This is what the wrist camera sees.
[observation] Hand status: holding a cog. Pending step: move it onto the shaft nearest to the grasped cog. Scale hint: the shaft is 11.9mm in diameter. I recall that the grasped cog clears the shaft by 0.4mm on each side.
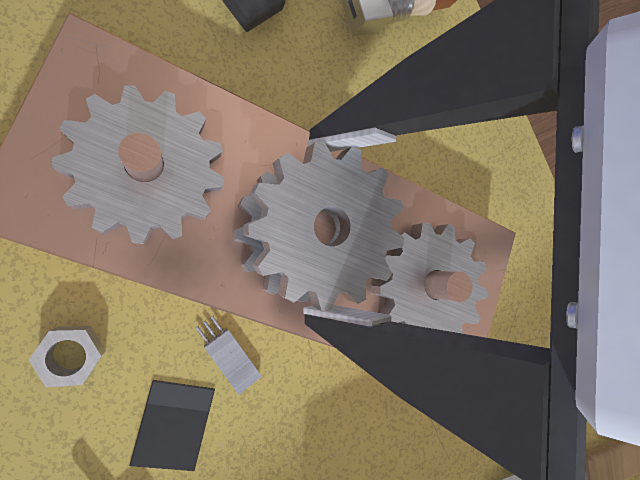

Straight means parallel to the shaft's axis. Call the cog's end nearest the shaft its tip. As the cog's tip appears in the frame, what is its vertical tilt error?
Tip tilted up
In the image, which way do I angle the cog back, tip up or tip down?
Tip down
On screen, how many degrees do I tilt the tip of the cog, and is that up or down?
4.3°, down
